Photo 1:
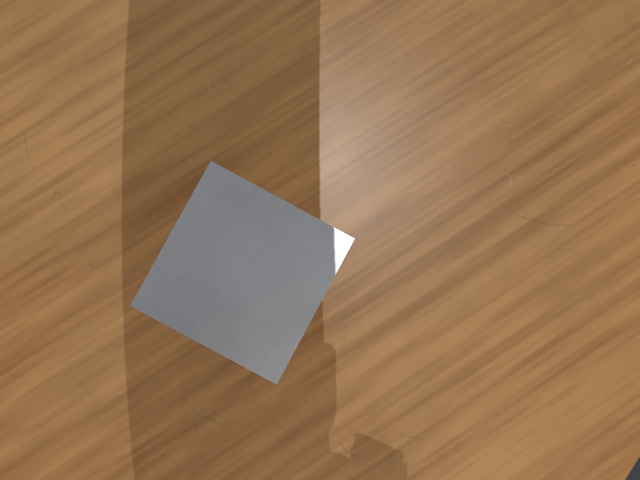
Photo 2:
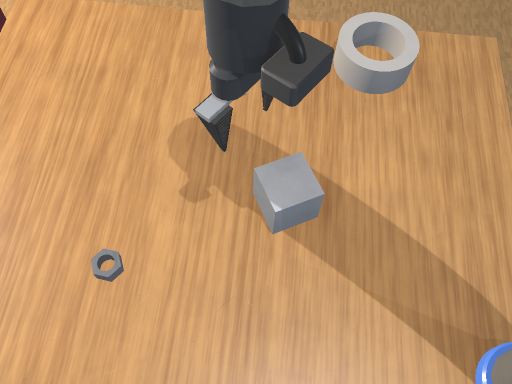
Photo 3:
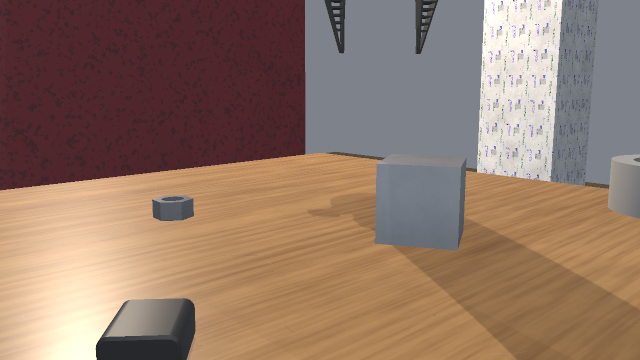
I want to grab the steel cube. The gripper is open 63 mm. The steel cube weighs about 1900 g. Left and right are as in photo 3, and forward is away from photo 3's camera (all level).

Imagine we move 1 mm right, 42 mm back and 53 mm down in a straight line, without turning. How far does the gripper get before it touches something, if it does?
All the way
